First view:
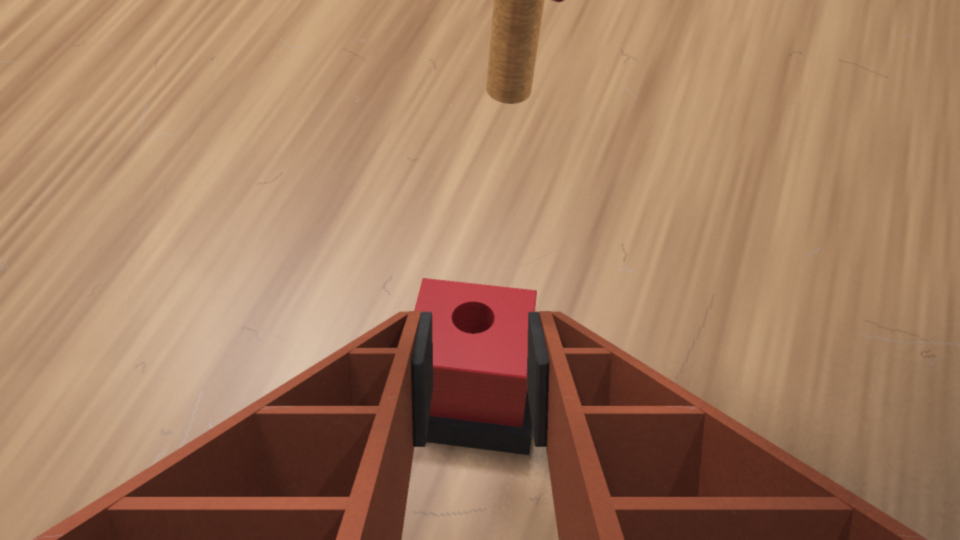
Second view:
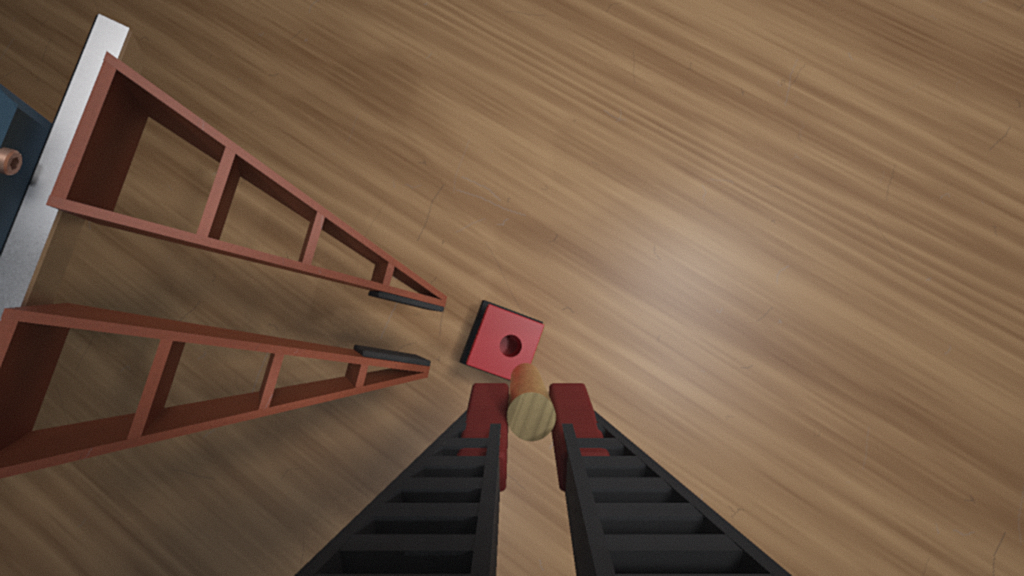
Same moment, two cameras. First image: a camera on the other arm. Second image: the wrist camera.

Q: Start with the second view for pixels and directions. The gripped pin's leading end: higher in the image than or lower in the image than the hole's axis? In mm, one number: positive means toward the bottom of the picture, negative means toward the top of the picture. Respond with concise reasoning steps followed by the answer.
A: Tip at (525, 377), hole at (510, 345)
Gap along the axis ≈ 65.2 mm
Pushed straight in, it lands at (505, 357)
Its miss has a component of 11.5 px toward the bottom of the picture
Scale that way ≈ 2.18 px/mm
Offset = 11.5 / 2.18 = 5.3 mm
Answer: 5.3
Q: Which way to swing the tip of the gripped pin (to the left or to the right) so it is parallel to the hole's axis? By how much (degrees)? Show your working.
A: Tip at (525, 377)
30 mm back along its center line: (529, 402)
If it were straight, that would be at (546, 399)
The difference has a component of 17.4 px to the left
At about 4.82 px/mm, that's 17.4 / 4.82 = 3.6 mm
Its back end leans asin(3.6 / 30) = 7° that way, so its tip points to the right
Answer: Left, 7°
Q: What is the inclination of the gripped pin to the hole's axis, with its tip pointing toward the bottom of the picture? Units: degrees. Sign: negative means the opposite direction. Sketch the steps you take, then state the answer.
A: Tip at (525, 377)
30 mm back along its center line: (529, 402)
If it were straight, that would be at (546, 399)
The difference has a component of 3.1 px toward the bottom of the picture
At about 4.99 px/mm, that's 3.1 / 4.99 = 0.6 mm
Its back end leans asin(0.6 / 30) = 1° that way, so its tip points toward the top of the picture
Answer: -1
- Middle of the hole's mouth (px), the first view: (473, 317)
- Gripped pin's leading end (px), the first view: (508, 88)
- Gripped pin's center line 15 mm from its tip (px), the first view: (516, 18)
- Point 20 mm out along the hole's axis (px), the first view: (474, 258)
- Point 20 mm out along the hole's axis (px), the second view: (515, 348)
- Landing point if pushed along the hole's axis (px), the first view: (496, 322)
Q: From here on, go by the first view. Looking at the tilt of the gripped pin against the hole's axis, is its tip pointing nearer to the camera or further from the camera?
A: Further
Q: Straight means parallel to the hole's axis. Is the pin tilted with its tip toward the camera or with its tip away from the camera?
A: It's tilted 6° with its tip away from the camera.
